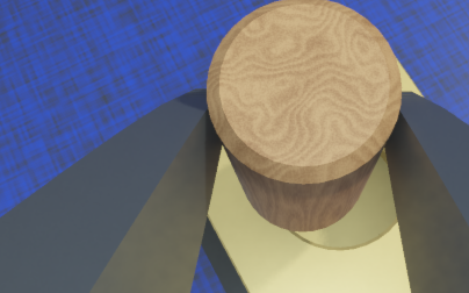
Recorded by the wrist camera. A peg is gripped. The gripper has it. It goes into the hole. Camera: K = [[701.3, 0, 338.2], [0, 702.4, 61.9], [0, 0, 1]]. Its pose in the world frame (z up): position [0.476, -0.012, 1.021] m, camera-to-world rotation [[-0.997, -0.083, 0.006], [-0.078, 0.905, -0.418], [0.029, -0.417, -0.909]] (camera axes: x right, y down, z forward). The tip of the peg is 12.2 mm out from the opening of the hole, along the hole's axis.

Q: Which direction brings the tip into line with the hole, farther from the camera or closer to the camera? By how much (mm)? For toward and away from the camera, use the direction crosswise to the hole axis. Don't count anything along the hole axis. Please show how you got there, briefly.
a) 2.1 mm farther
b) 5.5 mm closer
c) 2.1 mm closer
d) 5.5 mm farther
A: Tip at [303, 169], hole at [338, 175]
Gap along the axis ≈ 12.2 mm
Pushed straight in, it lands at [304, 183]
Its miss has a component of 8.6 px closer to the camera
Scale that way ≈ 4.1 px/mm
Offset = 8.6 / 4.1 = 2.1 mm
Answer: a

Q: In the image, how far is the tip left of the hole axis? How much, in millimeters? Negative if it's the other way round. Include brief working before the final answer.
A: Tip at [303, 169], hole at [338, 175]
Gap along the axis ≈ 12.2 mm
Pushed straight in, it lands at [304, 183]
Its miss has a component of 34.4 px left
Scale that way ≈ 4.18 px/mm
Offset = 34.4 / 4.18 = 8.2 mm
Answer: 8.2

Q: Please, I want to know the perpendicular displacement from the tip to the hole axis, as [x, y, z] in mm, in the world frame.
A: [-8.1, -2.6, 0.0]

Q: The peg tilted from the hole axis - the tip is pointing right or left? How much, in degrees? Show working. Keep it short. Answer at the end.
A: Tip at [303, 169]
50 mm back along its center line: [304, 106]
If it were straight, that would be at [298, 81]
The difference has a component of 7.4 px right
At about 6.38 px/mm, that's 7.4 / 6.38 = 1.2 mm
Its top leans asin(1.2 / 50) = 1° that way, so its tip points left
Answer: Left, 1°

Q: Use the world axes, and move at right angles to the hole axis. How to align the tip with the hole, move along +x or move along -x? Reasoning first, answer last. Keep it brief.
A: Move right ≈ 8.2 mm, along [-1.00, -0.06, 0.00]
Move farther from the camera ≈ 2.1 mm, along [0.06, -1.00, 0.00]
x: 8.2 × -1.0 + 2.1 × 0.06 = -8.1 mm
Answer: -x

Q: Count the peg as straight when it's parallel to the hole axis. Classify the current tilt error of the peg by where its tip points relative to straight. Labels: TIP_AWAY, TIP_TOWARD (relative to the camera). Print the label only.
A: TIP_AWAY

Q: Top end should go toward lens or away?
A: away

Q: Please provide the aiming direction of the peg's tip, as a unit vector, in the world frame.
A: [0.03, -0.08, -1.00]
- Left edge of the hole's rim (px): [269, 174]
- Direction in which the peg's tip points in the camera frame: [-0.05, 0.34, 0.94]
